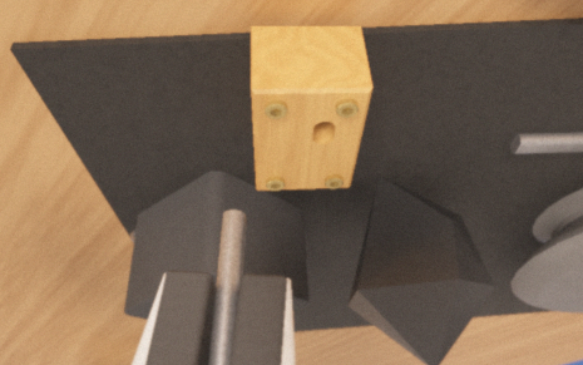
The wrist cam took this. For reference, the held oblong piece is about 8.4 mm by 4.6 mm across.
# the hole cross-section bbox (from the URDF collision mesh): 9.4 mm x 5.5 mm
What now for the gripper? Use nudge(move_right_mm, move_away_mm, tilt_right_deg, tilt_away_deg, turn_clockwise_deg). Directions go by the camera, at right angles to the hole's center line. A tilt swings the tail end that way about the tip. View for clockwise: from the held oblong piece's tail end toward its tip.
nudge(21.3, 4.9, 4, -6, 1)

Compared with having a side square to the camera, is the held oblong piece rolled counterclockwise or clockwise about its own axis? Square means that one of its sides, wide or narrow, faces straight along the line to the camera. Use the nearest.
Counterclockwise
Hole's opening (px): (323, 133)
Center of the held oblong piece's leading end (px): (235, 217)
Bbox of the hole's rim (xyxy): [312, 121, 335, 143]
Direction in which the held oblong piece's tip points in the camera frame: [-0.01, -0.85, 0.52]
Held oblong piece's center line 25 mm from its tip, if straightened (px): (232, 341)
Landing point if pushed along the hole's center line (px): (236, 125)
